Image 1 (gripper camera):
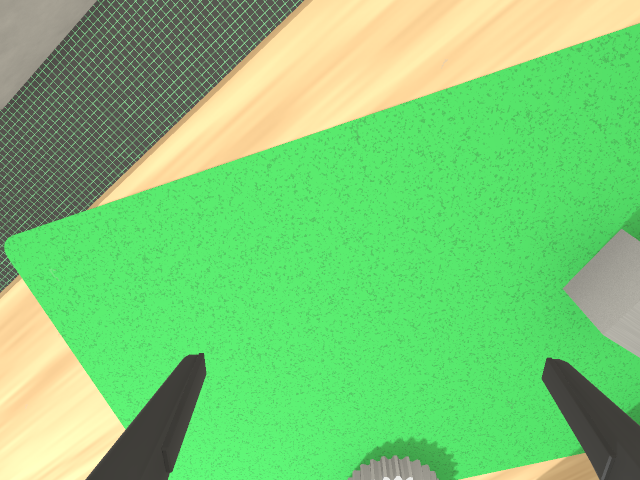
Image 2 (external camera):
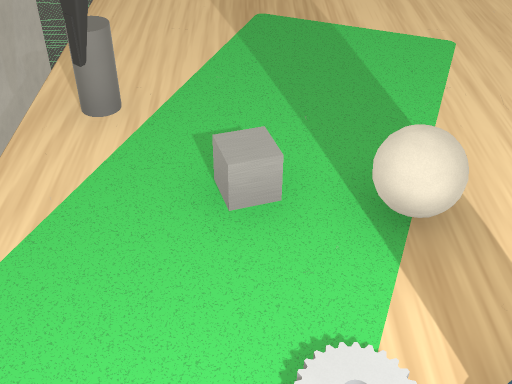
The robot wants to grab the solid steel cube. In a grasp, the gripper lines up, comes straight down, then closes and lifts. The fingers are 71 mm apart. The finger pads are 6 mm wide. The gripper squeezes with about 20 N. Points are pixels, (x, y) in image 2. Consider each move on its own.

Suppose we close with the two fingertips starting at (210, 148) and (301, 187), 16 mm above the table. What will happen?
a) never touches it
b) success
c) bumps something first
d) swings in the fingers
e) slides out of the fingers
b

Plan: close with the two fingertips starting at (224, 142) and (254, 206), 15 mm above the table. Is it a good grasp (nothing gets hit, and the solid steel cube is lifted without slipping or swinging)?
Yes.

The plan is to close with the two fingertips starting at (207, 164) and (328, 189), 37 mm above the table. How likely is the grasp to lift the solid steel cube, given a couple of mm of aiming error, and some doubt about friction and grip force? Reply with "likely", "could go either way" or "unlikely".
unlikely

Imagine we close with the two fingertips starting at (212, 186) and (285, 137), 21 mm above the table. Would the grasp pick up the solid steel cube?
Yes

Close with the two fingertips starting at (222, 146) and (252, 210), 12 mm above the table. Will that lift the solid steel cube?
Yes

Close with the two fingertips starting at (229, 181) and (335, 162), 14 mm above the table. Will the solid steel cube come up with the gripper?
No.

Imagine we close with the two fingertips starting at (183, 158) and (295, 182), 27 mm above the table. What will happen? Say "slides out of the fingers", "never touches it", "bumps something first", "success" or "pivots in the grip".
slides out of the fingers

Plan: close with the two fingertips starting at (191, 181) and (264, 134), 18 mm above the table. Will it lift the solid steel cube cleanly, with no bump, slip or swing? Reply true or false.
false

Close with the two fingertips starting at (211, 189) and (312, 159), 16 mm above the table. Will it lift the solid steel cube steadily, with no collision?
Yes

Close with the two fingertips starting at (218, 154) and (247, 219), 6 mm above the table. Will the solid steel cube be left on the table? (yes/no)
no
